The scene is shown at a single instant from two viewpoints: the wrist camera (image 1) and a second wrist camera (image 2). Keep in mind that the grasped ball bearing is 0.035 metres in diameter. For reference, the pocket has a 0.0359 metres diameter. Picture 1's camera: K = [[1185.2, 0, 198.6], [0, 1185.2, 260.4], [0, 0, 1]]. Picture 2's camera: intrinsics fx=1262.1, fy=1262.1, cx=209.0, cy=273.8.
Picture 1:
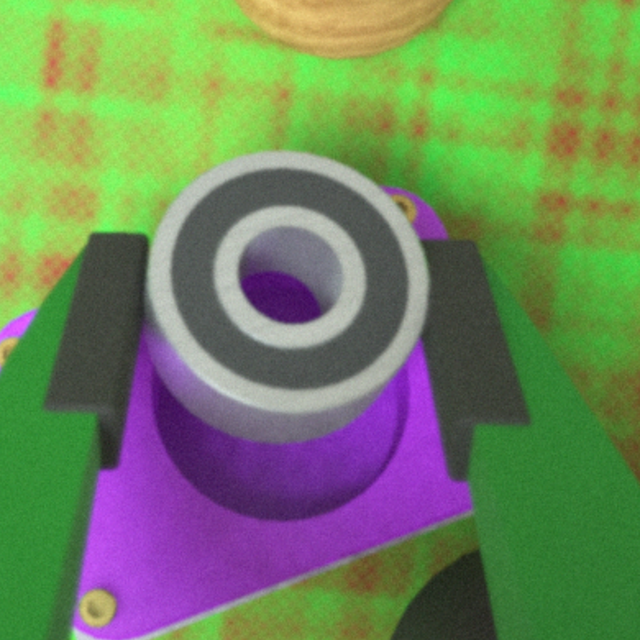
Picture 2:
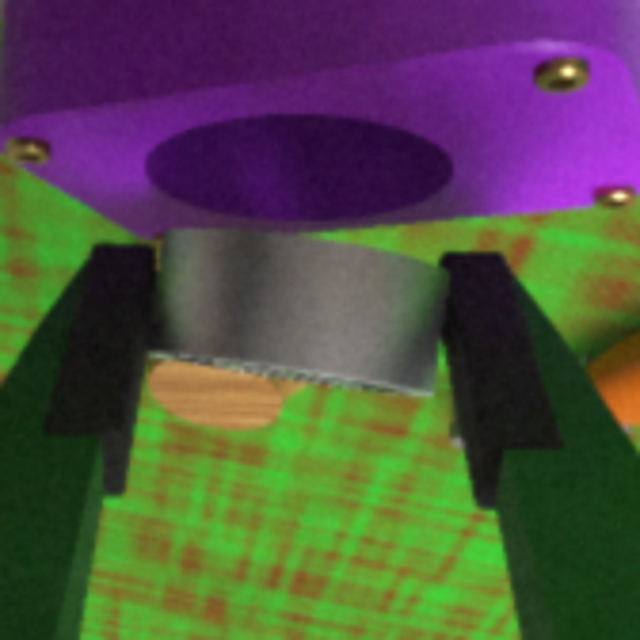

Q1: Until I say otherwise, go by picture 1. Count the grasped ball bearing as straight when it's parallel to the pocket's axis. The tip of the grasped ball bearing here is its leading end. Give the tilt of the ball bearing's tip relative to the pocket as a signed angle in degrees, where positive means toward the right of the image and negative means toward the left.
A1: -7°

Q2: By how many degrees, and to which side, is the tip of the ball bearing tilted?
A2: 7° to the left

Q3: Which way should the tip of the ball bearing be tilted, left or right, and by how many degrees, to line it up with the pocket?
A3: Right, 7 degrees

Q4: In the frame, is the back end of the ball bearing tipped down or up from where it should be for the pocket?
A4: up

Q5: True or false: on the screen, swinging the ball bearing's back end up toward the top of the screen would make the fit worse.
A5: True

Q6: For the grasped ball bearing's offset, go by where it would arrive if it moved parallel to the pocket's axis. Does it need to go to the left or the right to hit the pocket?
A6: right

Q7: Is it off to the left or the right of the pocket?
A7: left

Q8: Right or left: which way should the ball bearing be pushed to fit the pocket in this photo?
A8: It should be pushed to the right.

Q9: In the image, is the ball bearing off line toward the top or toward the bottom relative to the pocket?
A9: Toward the top

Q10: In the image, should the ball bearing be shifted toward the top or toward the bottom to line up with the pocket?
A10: Toward the bottom
